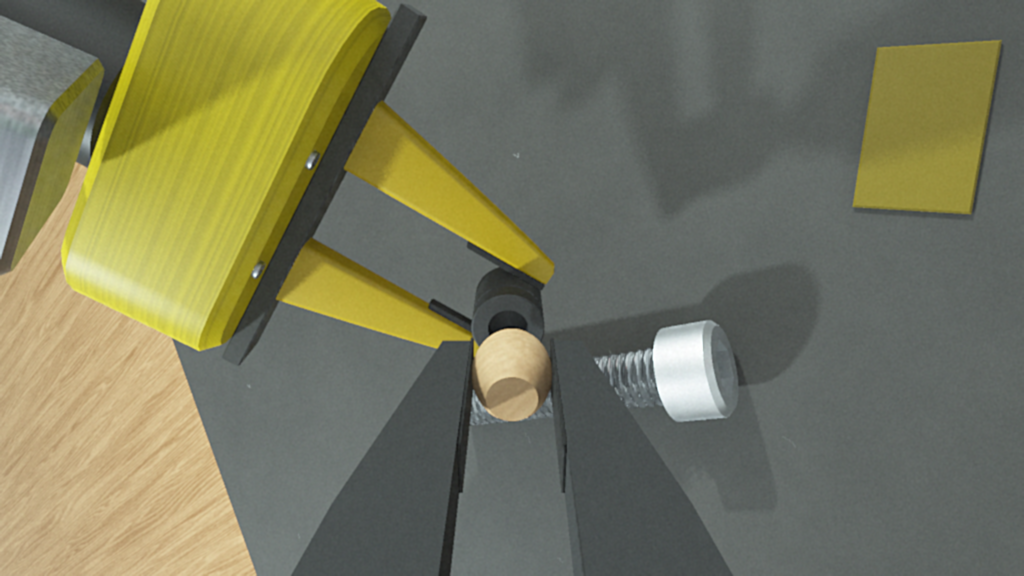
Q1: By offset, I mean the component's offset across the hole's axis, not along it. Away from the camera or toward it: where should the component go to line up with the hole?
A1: Toward it
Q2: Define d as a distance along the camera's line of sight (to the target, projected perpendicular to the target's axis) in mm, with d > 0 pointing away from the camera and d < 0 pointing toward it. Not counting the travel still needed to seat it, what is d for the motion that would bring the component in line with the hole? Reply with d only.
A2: -1.1
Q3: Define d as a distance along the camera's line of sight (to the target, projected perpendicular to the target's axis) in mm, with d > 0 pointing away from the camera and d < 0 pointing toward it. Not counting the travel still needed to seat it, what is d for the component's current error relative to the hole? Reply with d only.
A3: 1.1
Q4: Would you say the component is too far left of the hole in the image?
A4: No
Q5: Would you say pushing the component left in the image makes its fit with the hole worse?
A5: No
